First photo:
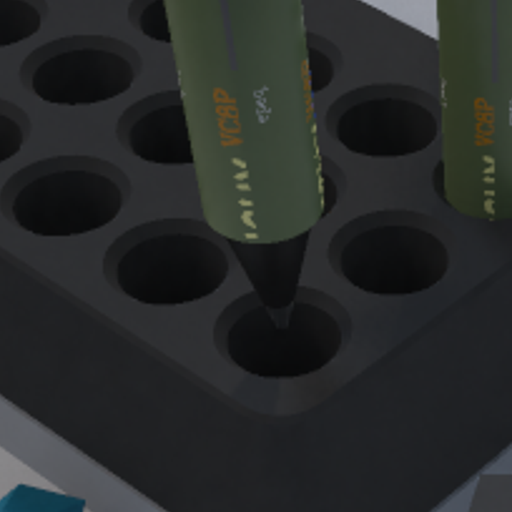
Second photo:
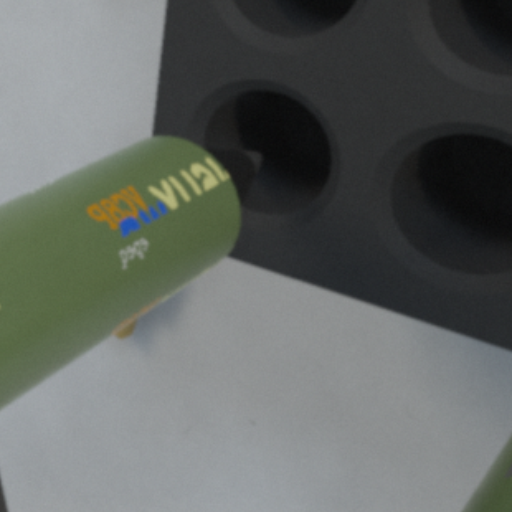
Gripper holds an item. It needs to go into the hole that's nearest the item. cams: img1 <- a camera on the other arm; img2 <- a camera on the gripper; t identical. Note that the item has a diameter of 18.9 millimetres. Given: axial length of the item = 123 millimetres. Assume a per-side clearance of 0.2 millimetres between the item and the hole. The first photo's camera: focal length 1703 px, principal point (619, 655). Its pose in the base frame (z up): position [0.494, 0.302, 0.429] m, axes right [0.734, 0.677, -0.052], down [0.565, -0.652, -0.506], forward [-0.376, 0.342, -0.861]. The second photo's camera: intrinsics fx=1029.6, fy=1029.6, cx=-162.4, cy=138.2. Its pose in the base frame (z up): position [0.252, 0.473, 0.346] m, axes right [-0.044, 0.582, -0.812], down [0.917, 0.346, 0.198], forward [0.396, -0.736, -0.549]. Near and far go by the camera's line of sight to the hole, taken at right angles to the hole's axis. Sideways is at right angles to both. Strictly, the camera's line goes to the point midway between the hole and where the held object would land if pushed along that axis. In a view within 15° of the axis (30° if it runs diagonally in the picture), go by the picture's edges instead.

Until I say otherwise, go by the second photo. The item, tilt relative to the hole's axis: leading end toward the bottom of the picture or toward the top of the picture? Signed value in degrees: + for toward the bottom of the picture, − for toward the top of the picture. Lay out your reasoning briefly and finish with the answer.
Leading end at (255, 158)
50 mm back along its center line: (63, 265)
If it were straight, that would be at (63, 266)
The difference has a component of 0.8 px toward the top of the picture
At about 8.86 px/mm, that's 0.8 / 8.86 = 0.1 mm
Its back end leans asin(0.1 / 50) = 0° that way
So: 0

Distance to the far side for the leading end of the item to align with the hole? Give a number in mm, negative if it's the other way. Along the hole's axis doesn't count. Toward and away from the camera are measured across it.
0.0
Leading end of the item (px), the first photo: (282, 325)
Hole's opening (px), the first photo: (282, 330)
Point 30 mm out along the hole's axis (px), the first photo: (261, 184)
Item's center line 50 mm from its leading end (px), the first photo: (242, 64)
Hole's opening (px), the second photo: (259, 156)
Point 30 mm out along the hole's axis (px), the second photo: (156, 214)
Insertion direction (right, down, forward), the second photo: [0.71, -0.24, 0.66]
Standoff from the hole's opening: 1.1 mm
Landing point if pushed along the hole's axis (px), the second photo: (259, 156)
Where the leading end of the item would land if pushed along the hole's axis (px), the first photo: (282, 330)
